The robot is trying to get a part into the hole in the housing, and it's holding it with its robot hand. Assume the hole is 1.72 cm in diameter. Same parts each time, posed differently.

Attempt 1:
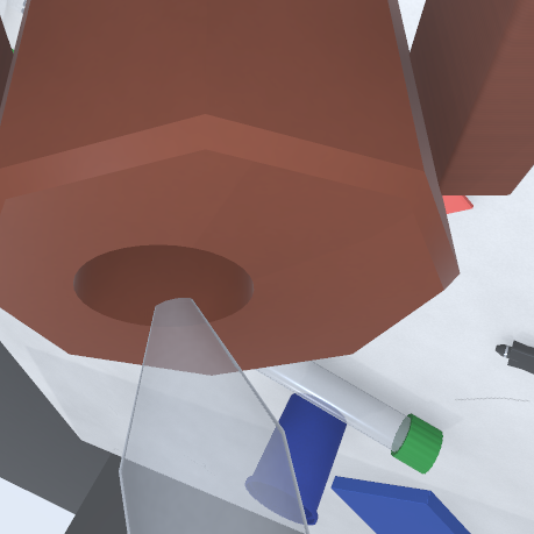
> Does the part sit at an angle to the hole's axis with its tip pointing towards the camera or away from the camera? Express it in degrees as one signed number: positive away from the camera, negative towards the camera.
-9
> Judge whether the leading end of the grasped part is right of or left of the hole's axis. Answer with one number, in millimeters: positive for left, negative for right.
-1.0
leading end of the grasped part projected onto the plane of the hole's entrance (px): [174, 297]
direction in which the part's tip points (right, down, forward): [-0.22, -0.85, 0.48]

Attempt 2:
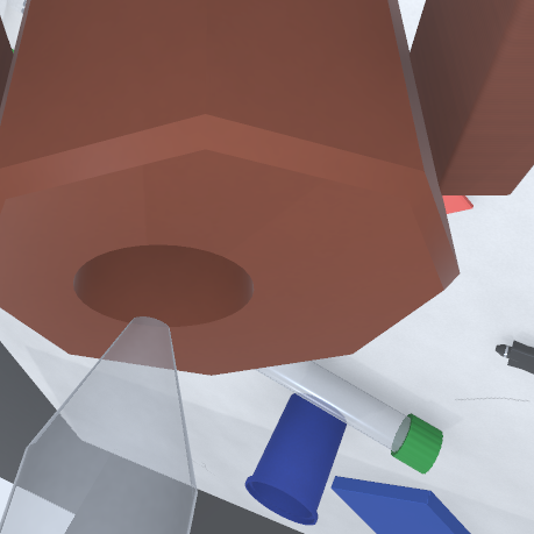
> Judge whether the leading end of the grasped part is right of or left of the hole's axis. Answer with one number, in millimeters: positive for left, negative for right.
1.1
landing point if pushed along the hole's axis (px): [152, 299]
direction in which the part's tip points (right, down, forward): [0.19, -0.75, 0.64]

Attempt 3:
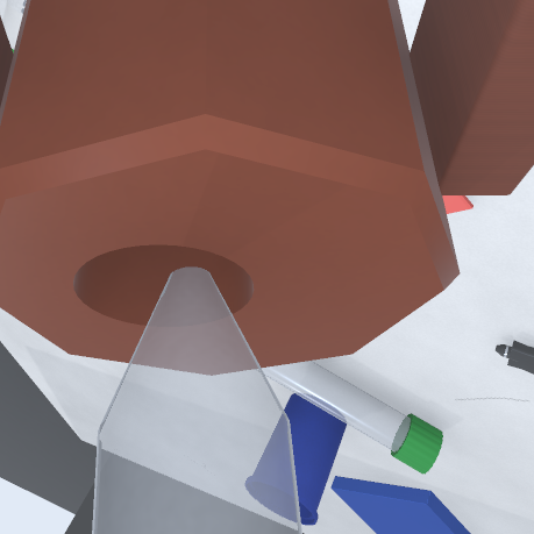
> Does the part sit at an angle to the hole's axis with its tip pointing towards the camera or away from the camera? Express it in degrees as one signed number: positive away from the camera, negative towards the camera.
2
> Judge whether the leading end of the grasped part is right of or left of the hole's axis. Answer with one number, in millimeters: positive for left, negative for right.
-2.4
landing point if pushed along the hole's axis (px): [190, 266]
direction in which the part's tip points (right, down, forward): [-0.05, -0.75, 0.66]

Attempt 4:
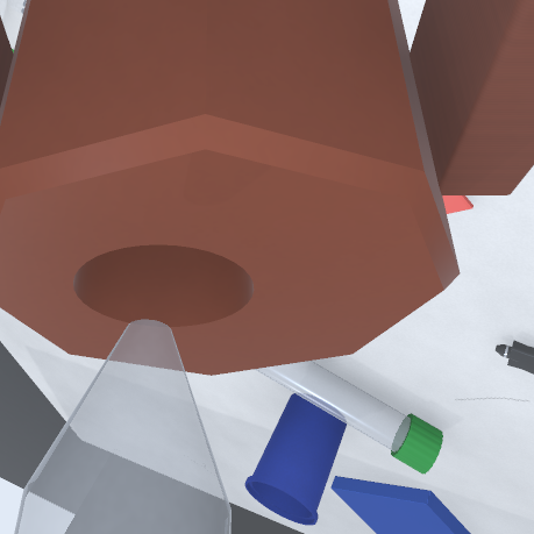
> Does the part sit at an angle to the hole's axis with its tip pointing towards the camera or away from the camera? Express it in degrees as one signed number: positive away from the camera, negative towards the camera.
3
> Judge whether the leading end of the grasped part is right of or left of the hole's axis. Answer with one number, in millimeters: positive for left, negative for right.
1.1
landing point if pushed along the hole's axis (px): [153, 259]
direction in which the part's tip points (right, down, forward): [0.05, -0.74, 0.67]

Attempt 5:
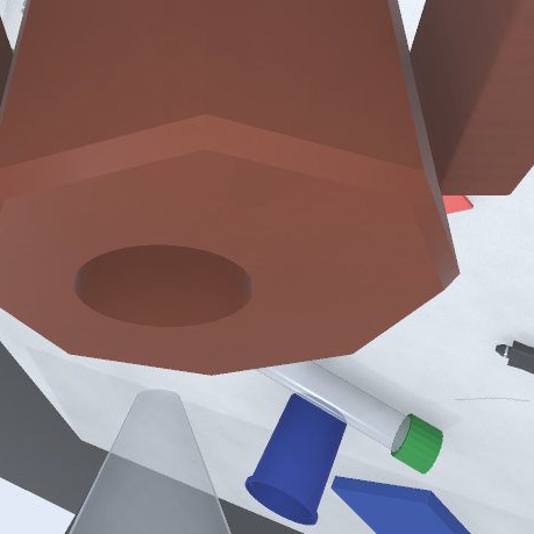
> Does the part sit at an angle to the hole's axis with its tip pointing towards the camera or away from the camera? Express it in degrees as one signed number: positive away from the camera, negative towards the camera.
0
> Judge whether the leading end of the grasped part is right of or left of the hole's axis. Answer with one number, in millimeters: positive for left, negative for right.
0.0
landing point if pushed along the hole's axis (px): [164, 289]
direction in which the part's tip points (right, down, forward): [0.00, -0.77, 0.64]

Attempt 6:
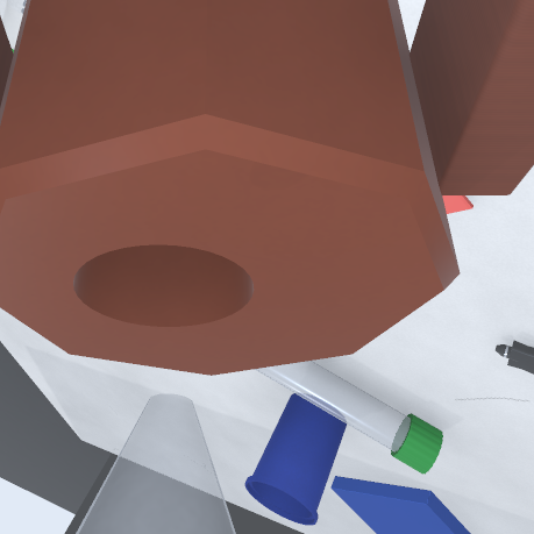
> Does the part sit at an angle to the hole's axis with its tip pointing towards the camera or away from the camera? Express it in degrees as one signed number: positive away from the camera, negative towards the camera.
0
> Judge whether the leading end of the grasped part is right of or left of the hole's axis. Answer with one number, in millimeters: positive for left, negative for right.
-1.1
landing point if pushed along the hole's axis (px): [175, 283]
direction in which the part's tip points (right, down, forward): [0.05, -0.76, 0.65]

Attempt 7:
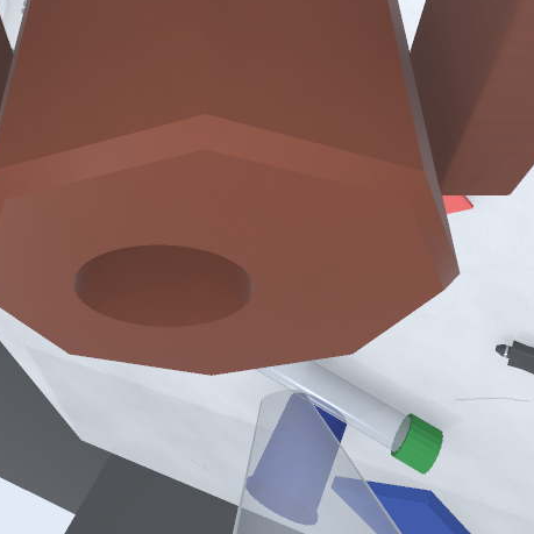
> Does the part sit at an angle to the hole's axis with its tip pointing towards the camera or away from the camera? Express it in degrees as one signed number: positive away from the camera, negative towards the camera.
-1
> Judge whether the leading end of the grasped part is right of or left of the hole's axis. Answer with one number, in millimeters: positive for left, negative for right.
-10.5
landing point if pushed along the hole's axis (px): [276, 272]
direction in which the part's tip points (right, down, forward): [-0.15, -0.77, 0.62]
